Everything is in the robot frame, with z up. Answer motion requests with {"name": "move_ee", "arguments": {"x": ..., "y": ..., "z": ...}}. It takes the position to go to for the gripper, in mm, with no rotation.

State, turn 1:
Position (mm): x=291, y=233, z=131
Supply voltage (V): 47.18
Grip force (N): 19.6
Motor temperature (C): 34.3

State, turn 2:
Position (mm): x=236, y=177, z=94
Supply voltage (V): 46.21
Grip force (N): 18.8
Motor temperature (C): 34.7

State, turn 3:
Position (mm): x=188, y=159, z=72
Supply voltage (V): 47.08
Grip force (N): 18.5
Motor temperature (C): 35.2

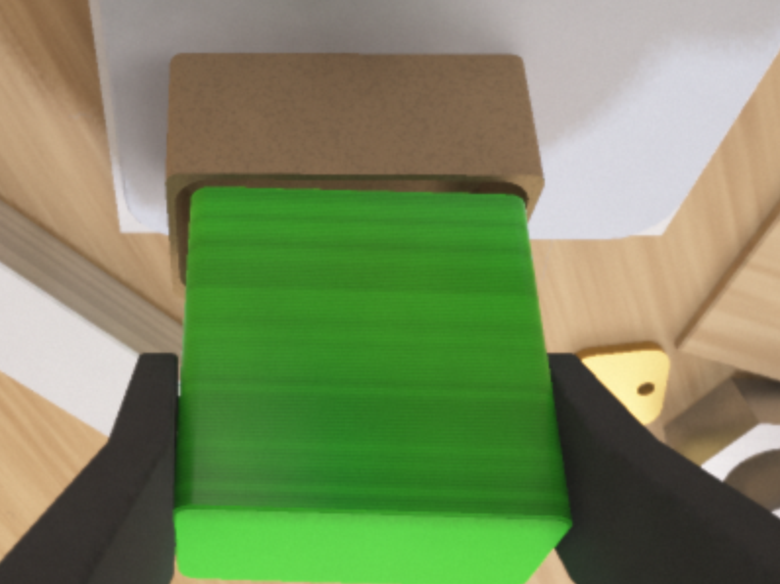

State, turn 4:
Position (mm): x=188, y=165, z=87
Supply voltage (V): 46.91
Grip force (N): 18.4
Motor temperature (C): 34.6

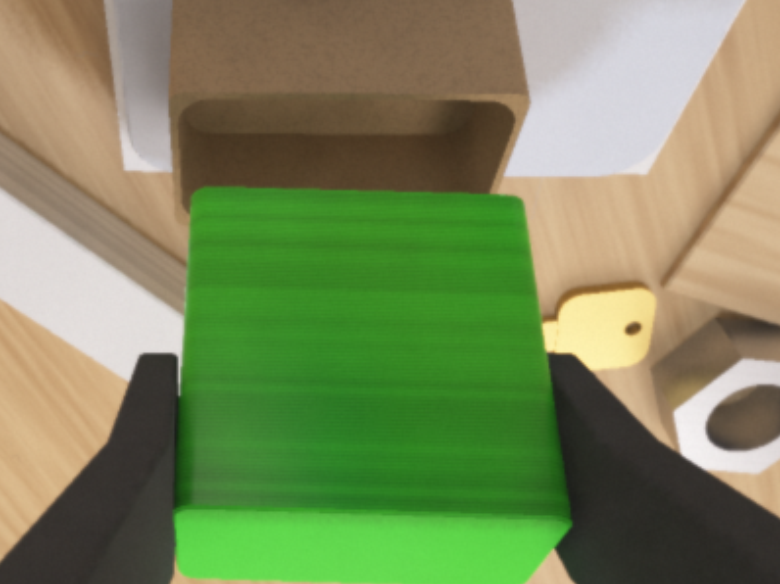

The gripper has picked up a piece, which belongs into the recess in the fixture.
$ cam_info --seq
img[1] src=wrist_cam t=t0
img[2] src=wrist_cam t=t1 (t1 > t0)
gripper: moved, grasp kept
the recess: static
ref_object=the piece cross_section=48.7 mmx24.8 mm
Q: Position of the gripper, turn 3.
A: x=188, y=159, z=72
